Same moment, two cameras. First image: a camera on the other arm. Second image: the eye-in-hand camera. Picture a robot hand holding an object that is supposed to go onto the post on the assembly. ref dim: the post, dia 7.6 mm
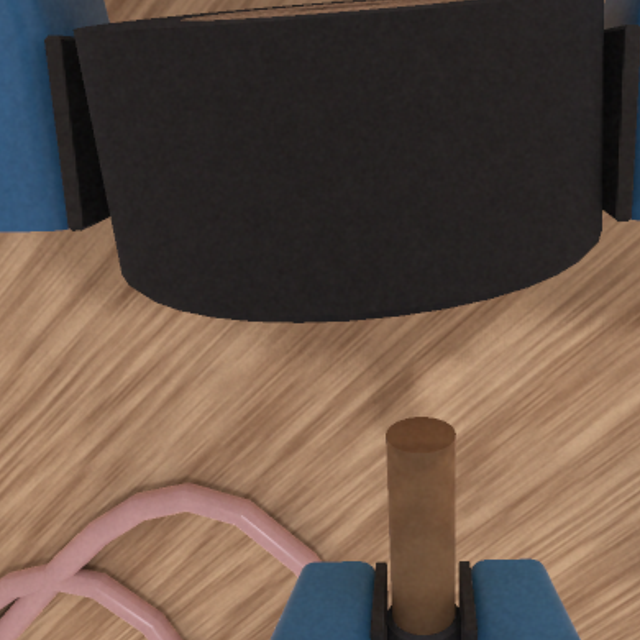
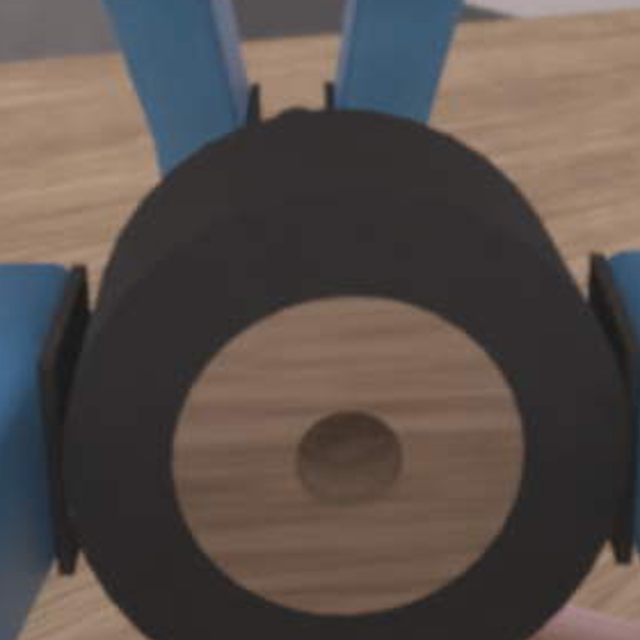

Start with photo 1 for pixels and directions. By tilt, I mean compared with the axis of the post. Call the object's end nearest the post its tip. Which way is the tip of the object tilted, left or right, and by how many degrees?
Right, 3 degrees
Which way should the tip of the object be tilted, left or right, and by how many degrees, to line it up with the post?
Left, 3 degrees
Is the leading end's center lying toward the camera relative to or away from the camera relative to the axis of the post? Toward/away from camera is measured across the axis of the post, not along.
toward
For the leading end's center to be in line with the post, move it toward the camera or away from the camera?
away
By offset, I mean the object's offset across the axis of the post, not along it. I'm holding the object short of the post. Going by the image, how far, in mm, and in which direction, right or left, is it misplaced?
5 mm, left
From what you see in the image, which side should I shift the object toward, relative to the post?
The right
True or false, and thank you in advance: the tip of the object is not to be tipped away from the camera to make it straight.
False
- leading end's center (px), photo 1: (363, 243)
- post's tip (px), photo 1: (420, 434)
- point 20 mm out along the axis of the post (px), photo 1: (418, 261)
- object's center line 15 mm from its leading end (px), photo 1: (348, 80)
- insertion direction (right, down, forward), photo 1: [0.02, 0.89, 0.45]
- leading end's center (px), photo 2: (332, 332)
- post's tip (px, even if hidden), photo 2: (286, 272)
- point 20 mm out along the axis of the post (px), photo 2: (279, 346)
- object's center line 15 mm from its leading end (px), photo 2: (343, 417)
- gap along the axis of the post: 23 mm
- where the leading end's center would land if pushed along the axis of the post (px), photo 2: (331, 249)
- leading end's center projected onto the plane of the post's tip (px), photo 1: (372, 447)
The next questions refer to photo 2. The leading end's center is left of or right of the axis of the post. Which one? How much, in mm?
5 mm right
